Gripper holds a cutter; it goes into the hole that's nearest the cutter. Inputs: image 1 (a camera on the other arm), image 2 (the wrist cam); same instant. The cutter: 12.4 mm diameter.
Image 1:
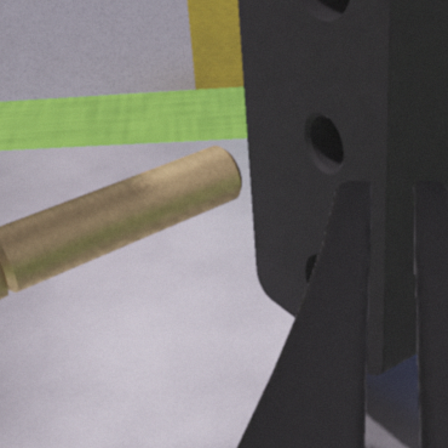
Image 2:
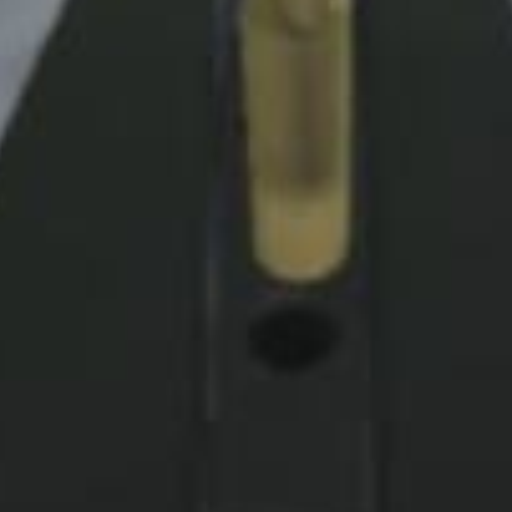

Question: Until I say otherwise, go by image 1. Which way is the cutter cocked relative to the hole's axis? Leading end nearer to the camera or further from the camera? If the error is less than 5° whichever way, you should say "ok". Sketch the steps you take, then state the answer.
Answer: Leading end at (229, 170)
30 mm back along its center line: (99, 222)
If it were straight, that would be at (96, 213)
The difference has a component of 1.2 px further from the camera
At about 1.67 px/mm, that's 1.2 / 1.67 = 0.7 mm
Its rear end leans asin(0.7 / 30) = 1° that way, so its leading end points nearer to the camera
Answer: ok

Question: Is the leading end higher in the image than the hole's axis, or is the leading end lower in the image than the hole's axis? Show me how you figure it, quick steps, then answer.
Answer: Leading end at (229, 170), hole at (323, 143)
Gap along the axis ≈ 24.6 mm
Pushed straight in, it lands at (319, 141)
Its miss has a component of 3.0 px toward the top of the picture
Scale that way ≈ 4.31 px/mm
Offset = 3.0 / 4.31 = 0.7 mm
Answer: Higher

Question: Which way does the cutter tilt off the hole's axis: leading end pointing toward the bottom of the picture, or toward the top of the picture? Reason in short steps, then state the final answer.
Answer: Leading end at (229, 170)
30 mm back along its center line: (99, 222)
If it were straight, that would be at (96, 213)
The difference has a component of 9.7 px toward the bottom of the picture
At about 5.16 px/mm, that's 9.7 / 5.16 = 1.9 mm
Its rear end leans asin(1.9 / 30) = 4° that way, so its leading end points toward the top of the picture
Answer: Up

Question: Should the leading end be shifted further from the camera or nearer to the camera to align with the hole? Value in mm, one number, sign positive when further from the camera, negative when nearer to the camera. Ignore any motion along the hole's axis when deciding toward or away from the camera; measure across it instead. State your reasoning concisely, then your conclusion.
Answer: Image 1: leading end at (229, 170), hole at (323, 143)
Image 2: leading end at (300, 247), hole at (291, 330)
Let g be the gap along the axis, d the offset away from image 1's camera, and s the offset downward in image 1
s ≈ -0.7 mm
In image 1 it looks 21.2 mm out along the axis: 0.83 g + 0.55 d = 21.2
In image 2 it looks 1.4 mm across the axis (right is positive): 0.89 d - 0.46 s = 1.4
Solving: g = 24.7 mm, d = 1.2 mm
Answer: -1.2
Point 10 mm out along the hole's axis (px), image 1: (288, 154)
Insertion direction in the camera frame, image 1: [0.74, -0.31, 0.60]
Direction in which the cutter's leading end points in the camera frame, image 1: [0.74, -0.37, 0.57]
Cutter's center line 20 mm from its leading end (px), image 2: (298, 158)
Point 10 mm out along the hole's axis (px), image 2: (290, 299)
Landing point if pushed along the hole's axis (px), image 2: (300, 330)
